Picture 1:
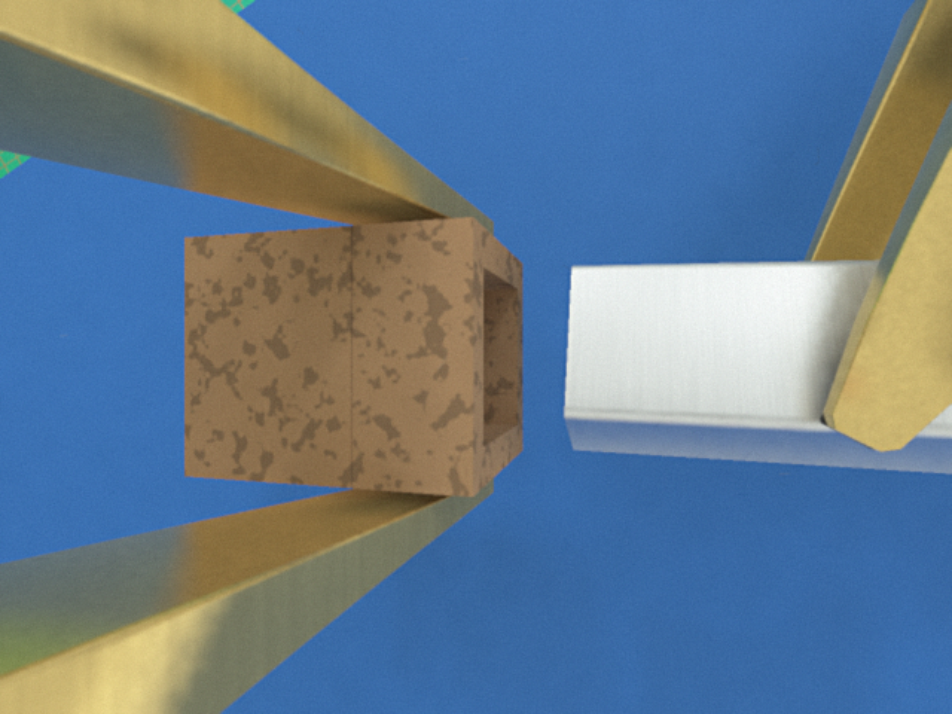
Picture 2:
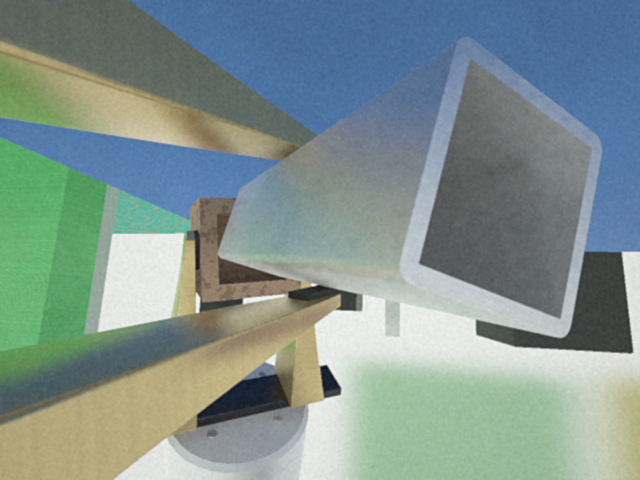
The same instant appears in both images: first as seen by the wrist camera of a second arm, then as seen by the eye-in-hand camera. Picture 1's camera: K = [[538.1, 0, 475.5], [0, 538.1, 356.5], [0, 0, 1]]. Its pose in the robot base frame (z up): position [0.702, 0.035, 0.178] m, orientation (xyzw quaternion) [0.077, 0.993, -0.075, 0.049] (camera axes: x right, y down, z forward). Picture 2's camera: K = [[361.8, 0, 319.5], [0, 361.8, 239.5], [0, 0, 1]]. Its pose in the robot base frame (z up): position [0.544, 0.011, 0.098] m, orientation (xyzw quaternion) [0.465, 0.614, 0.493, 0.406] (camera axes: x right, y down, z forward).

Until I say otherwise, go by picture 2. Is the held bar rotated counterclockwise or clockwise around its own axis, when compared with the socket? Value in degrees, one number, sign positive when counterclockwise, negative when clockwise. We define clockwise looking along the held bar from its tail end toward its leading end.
-21
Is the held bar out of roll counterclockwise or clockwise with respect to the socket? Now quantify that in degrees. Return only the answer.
21° clockwise
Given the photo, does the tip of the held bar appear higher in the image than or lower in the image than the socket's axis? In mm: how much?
6 mm higher
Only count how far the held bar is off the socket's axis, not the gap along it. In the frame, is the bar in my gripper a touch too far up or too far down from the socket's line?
up
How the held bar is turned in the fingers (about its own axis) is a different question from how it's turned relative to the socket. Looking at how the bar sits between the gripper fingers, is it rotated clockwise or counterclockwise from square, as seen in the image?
Clockwise
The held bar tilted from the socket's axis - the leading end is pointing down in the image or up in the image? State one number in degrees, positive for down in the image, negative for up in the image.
1
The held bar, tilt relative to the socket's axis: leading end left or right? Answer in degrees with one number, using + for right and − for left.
-1
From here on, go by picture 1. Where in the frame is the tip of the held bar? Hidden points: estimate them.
x=573, y=364
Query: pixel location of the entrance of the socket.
x=503, y=357
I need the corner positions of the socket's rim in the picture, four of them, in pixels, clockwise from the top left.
x=483, y=267, x=517, y=288, x=517, y=425, x=483, y=446
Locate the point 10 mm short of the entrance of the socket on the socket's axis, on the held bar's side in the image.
x=553, y=357
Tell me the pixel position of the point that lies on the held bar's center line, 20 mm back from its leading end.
x=677, y=366
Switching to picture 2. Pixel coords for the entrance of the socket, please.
x=253, y=247
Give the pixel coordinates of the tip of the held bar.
x=263, y=232
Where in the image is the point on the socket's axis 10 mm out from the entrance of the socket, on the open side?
x=258, y=248
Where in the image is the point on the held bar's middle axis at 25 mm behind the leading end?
x=283, y=230
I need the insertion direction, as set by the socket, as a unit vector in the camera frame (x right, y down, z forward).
[-0.40, 0.00, 0.92]
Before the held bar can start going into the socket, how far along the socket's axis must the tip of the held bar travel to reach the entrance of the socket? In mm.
13 mm
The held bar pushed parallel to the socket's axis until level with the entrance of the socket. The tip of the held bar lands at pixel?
x=255, y=233
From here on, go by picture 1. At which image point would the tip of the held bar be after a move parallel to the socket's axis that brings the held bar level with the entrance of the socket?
x=509, y=363
